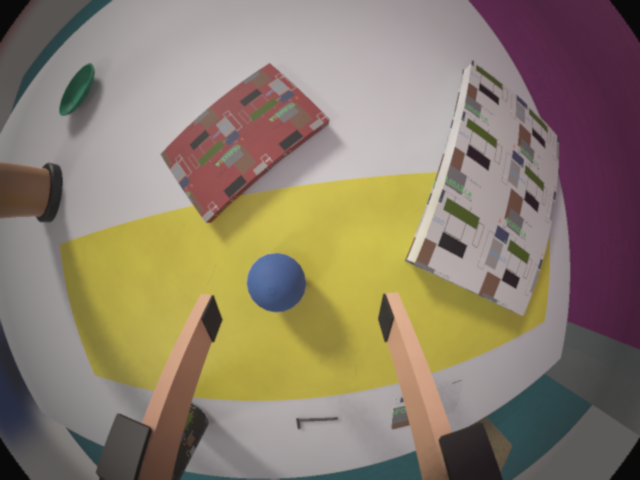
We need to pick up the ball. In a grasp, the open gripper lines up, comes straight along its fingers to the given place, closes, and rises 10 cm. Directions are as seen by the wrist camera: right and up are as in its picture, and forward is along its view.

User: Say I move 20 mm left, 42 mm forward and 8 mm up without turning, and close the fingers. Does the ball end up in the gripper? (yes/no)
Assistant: yes

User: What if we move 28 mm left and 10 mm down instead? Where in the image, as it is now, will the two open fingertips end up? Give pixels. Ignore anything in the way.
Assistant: (180, 319) and (328, 325)

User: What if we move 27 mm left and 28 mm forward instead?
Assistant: (201, 293) and (328, 295)

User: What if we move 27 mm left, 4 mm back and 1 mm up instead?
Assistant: (175, 303) and (331, 308)

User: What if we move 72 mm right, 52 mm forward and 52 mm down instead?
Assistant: (340, 353) and (439, 341)

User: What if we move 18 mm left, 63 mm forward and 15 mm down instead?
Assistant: (231, 303) and (337, 303)

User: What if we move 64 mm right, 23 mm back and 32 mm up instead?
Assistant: (340, 253) and (504, 247)

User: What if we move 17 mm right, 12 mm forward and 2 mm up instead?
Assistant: (253, 300) and (401, 296)
